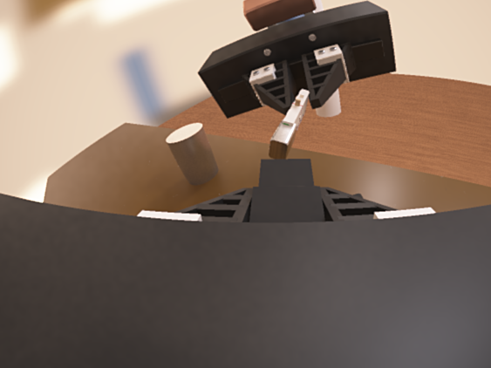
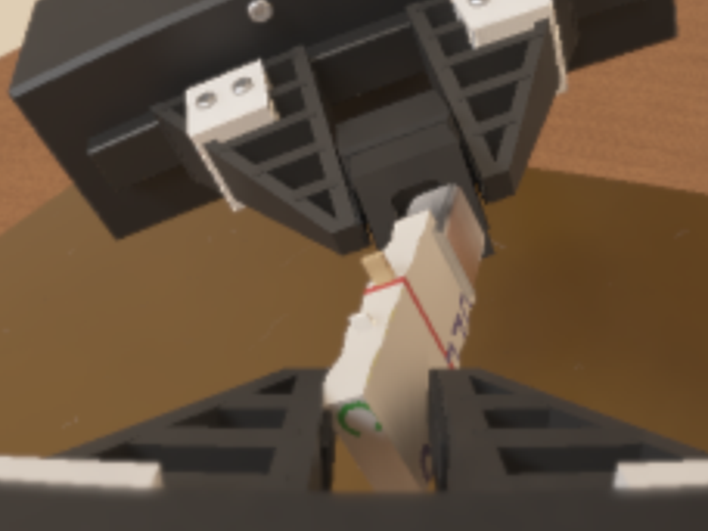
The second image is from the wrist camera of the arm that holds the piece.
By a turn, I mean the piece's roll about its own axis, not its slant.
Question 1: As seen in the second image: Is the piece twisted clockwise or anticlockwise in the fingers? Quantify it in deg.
28° anticlockwise
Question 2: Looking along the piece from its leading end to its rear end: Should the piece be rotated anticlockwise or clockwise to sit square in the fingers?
anticlockwise
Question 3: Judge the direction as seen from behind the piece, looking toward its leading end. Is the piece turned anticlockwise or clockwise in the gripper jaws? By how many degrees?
28° anticlockwise
